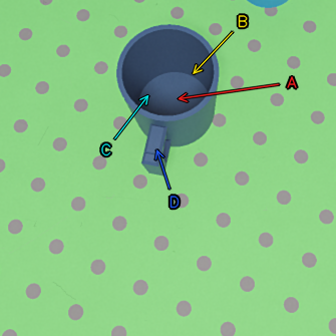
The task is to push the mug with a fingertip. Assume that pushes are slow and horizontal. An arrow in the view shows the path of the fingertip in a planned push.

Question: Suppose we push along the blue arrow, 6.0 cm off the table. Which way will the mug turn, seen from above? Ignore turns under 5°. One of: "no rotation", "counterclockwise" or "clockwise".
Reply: clockwise
